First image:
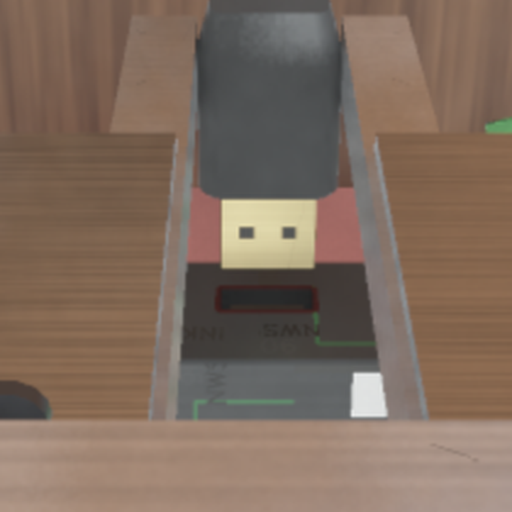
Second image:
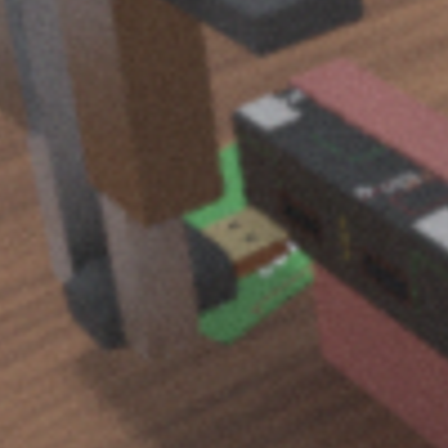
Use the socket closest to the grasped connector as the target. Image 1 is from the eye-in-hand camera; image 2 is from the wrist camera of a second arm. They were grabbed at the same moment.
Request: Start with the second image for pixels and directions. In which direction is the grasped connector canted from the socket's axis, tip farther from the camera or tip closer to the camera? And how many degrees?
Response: 0 degrees
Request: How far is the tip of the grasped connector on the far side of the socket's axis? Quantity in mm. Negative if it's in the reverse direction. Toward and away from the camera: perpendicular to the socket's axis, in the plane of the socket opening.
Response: 0.0
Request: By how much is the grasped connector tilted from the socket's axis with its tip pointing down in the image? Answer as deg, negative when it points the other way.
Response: 0
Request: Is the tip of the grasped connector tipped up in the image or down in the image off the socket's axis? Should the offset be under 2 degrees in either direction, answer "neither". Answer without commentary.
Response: neither
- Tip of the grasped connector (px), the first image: x=267, y=259
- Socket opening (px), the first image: x=266, y=299
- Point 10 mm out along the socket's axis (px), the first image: x=267, y=235
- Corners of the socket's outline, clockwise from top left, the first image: x=220, y=288, x=312, y=288, x=314, y=310, x=220, y=310
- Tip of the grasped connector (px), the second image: x=271, y=230
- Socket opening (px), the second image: x=300, y=216
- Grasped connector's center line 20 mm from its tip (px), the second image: x=171, y=276
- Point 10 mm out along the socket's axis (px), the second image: x=252, y=238
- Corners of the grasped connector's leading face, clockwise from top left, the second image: x=250, y=205, x=288, y=233, x=291, y=255, x=253, y=227
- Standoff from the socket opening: 6.3 mm
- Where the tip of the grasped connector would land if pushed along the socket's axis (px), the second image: x=300, y=216
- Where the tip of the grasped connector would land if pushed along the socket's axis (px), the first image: x=266, y=299
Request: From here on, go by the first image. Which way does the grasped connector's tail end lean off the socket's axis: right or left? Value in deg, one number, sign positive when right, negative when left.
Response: 0
